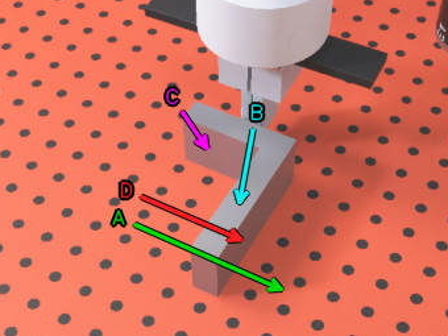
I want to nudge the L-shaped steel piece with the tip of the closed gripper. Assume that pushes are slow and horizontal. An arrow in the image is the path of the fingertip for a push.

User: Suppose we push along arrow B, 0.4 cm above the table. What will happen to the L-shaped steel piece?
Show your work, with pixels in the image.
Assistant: The push goes from (253, 130) to (239, 202).
In the image, it goes mostly down.
The center of mass is at (239, 187). Projected to the push's height, it's at (238, 202).
The push's line passes through the center of mass.
Pushing down, through the center of mass, slides it with almost no turn.
Answer: It slides along with almost no turn.
